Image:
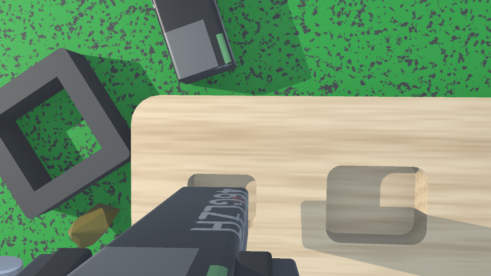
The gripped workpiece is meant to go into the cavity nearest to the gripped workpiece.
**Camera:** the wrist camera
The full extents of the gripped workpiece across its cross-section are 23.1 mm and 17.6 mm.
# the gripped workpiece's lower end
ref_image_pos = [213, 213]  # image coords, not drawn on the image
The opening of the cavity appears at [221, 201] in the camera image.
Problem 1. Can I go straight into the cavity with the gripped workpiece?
Yes. It's lined up and straight, so guide it straight in.
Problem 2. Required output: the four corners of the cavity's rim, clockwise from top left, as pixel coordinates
[187, 173], [256, 174], [255, 229], [187, 227]
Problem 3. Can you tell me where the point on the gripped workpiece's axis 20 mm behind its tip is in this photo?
[204, 230]
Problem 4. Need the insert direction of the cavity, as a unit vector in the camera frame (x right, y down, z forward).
[0.06, -0.05, 1.00]
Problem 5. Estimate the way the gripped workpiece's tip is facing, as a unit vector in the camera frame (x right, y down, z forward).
[0.03, -0.02, 1.00]
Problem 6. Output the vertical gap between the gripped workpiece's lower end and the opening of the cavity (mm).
21
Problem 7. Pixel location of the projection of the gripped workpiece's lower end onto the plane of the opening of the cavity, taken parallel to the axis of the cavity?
[221, 198]
